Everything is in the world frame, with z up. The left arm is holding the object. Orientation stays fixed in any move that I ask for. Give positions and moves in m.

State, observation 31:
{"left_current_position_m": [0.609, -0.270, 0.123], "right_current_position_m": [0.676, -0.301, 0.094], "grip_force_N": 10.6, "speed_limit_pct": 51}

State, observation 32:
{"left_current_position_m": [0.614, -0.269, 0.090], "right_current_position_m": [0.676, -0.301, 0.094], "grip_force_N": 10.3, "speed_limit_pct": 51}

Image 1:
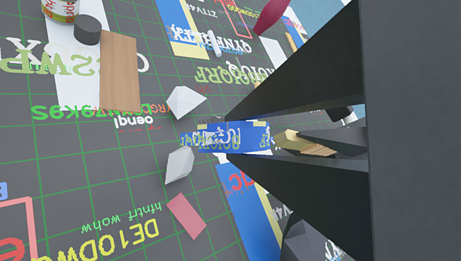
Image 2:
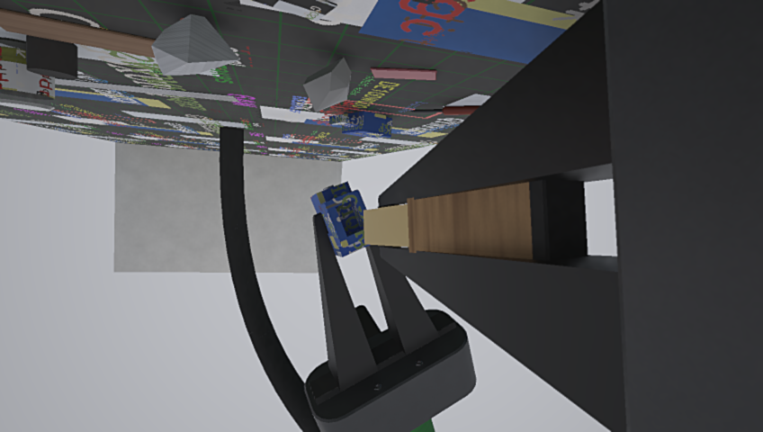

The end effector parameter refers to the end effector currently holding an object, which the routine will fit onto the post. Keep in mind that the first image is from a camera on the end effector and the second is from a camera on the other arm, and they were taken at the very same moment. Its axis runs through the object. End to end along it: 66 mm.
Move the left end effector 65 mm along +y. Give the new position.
[0.614, -0.204, 0.090]
